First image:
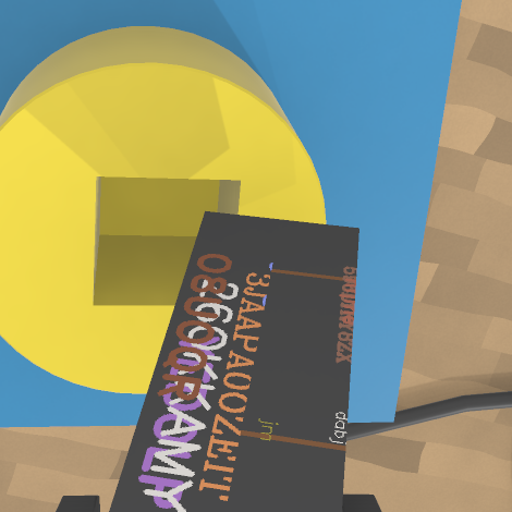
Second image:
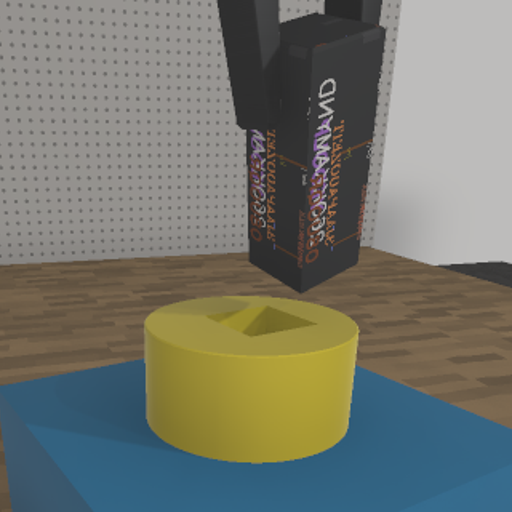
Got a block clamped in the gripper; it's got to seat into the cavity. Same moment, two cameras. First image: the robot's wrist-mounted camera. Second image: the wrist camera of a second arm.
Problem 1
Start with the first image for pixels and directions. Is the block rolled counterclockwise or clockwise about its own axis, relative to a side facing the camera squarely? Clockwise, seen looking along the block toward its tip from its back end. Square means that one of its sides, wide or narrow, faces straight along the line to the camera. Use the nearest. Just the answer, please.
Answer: counterclockwise
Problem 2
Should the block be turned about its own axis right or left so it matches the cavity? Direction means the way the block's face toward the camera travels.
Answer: right
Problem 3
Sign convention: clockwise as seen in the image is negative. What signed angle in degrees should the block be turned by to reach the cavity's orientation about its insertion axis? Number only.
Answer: -3.9
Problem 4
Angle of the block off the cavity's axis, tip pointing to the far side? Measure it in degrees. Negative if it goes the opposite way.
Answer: -11.6
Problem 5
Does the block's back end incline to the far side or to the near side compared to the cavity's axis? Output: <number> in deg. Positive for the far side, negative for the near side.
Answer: 11.6
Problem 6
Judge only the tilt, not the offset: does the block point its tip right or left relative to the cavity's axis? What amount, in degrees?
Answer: right, 18.7°
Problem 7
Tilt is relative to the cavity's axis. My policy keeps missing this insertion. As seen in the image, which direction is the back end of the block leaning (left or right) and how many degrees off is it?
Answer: Left, 18.7 degrees
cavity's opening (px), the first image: (165, 243)
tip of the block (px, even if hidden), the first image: (279, 272)
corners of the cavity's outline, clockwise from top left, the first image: (96, 176), (240, 180), (230, 306), (93, 305)
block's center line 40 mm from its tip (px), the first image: (239, 497)
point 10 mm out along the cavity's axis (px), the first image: (168, 270)
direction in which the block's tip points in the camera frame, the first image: [0.17, -0.53, 0.83]
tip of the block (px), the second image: (302, 265)
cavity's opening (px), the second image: (259, 320)
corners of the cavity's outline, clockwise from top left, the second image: (203, 316), (267, 305), (318, 324), (250, 337)
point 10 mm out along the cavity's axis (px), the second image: (261, 288)
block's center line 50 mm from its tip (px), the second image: (310, 101)
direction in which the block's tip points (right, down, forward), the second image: [0.08, 0.72, 0.69]
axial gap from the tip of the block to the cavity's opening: 14.8 mm
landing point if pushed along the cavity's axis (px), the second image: (299, 310)
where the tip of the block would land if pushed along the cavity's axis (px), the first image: (265, 232)
